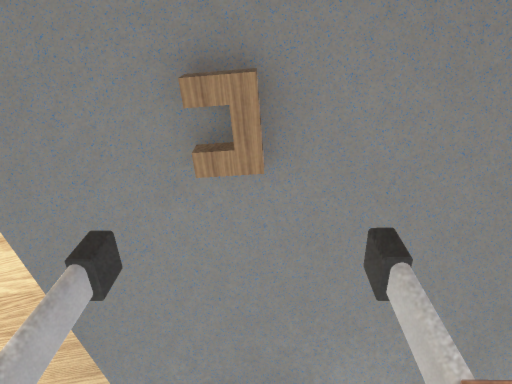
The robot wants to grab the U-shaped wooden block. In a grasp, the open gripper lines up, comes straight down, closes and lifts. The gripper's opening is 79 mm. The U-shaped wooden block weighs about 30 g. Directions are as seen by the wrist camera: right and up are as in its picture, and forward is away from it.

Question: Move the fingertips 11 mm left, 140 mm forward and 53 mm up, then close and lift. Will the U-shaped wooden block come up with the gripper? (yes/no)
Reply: yes

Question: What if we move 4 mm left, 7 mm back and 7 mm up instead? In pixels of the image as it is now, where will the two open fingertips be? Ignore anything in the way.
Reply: (96, 230) and (359, 228)

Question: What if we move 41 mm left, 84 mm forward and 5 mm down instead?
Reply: (106, 234) and (243, 232)

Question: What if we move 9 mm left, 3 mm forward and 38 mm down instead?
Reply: (95, 361) and (335, 363)

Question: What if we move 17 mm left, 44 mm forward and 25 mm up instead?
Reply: (120, 179) and (294, 176)

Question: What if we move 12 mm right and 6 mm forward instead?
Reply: (160, 246) and (394, 244)

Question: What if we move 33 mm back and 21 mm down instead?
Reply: (59, 366) and (415, 369)

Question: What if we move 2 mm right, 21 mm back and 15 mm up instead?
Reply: (93, 208) and (398, 204)
